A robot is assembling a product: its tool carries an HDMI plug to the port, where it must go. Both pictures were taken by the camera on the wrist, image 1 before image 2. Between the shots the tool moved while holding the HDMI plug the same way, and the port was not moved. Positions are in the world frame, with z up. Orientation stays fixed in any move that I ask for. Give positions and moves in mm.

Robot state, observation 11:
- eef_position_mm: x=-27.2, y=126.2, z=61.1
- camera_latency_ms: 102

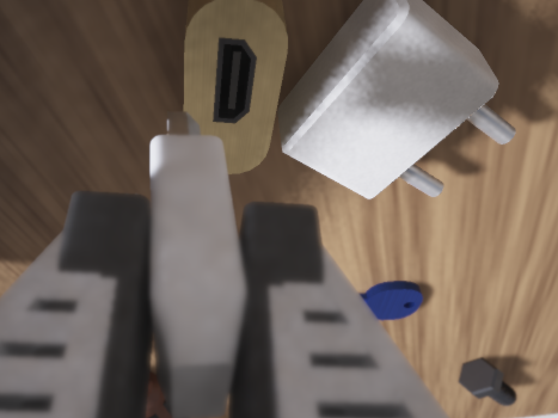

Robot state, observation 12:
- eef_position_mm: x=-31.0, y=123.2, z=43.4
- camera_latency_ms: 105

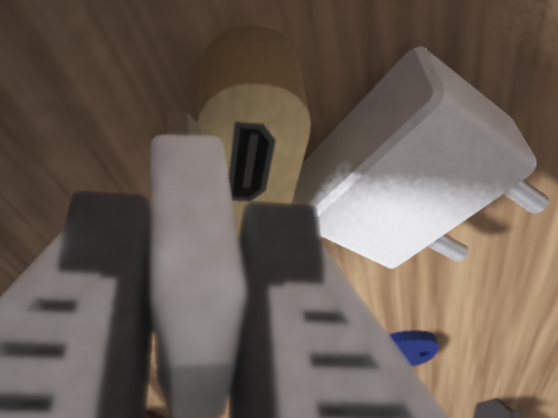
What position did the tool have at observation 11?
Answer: x=-27.2, y=126.2, z=61.1

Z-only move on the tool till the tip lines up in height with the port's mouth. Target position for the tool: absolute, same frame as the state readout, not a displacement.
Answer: x=-31.0, y=123.2, z=37.7
